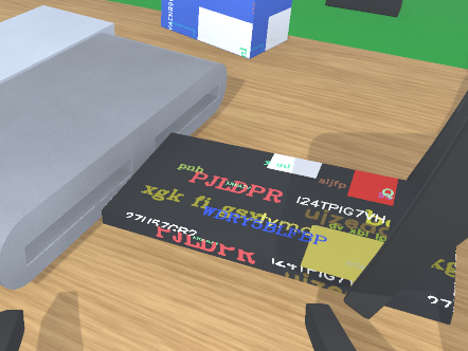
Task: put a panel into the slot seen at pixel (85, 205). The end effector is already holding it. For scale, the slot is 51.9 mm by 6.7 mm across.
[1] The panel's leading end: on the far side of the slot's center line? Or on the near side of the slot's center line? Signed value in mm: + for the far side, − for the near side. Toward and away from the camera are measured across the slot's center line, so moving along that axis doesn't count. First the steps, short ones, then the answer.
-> Tip at (140, 173), slot at (85, 205)
Gap along the axis ≈ 4.4 mm
Pushed straight in, it lands at (129, 169)
Its miss has a component of 26.2 px to the far side
Scale that way ≈ 1.48 px/mm
Offset = 26.2 / 1.48 = 17.7 mm
Final answer: 17.7
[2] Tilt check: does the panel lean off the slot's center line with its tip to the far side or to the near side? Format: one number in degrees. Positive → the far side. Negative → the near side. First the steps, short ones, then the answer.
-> Tip at (140, 173)
50 mm back along its center line: (283, 208)
If it were straight, that would be at (276, 227)
The difference has a component of 0.9 px to the far side
At about 0.76 px/mm, that's 0.9 / 0.76 = 1.2 mm
Its rear end leans asin(1.2 / 50) = 1° that way, so its tip points to the near side
Final answer: -1
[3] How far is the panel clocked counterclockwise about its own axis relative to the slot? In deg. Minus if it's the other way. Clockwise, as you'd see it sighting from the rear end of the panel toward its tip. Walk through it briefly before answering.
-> Across its tip, its midline runs from (139, 167) to (140, 179)
Matched to the slot, that would run from (139, 167) to (140, 179)
So it's rolled about 0°
Final answer: 0
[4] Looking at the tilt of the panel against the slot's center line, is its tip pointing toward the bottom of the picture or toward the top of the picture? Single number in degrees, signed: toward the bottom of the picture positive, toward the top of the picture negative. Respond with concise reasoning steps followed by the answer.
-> Tip at (140, 173)
50 mm back along its center line: (283, 208)
If it were straight, that would be at (276, 227)
The difference has a component of 20.3 px toward the top of the picture
At about 3.29 px/mm, that's 20.3 / 3.29 = 6.2 mm
Its rear end leans asin(6.2 / 50) = 7° that way, so its tip points toward the bottom of the picture
Final answer: 7
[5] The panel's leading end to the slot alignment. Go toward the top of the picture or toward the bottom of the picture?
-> Down
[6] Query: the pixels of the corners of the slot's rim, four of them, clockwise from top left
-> (25, 247), (132, 157), (132, 173), (27, 265)
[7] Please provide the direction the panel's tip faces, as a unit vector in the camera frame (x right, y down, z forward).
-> [-0.90, -0.16, 0.40]
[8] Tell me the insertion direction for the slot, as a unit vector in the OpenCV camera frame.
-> [-0.85, -0.26, 0.45]
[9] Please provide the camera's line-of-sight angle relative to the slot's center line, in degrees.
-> 59°
